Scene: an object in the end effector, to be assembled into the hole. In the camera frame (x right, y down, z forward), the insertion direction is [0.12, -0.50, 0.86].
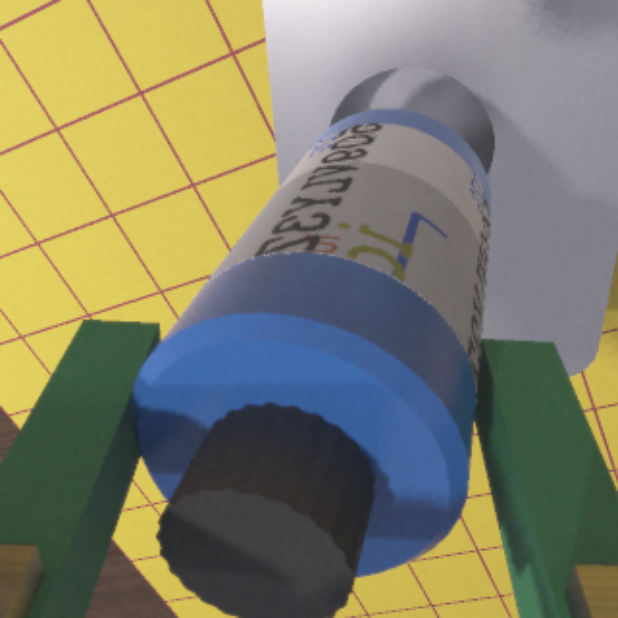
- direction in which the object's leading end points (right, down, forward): [0.21, -0.48, 0.85]
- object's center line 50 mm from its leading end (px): (339, 340)
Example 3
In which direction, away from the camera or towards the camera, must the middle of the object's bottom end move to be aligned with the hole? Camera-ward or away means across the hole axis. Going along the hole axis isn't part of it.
away
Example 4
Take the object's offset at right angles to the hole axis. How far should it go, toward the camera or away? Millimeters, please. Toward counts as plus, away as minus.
-3 mm
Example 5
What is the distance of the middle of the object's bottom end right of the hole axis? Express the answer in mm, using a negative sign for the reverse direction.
-2
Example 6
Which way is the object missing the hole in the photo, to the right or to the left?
It's missing it to the left.
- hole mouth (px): (409, 151)
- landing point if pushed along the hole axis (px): (402, 140)
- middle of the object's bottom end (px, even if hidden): (393, 200)
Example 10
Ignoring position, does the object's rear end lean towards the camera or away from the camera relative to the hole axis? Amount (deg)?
0°
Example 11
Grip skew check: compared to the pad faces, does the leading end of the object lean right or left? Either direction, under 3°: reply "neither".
right
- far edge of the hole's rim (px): (399, 225)
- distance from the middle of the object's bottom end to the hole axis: 3 mm
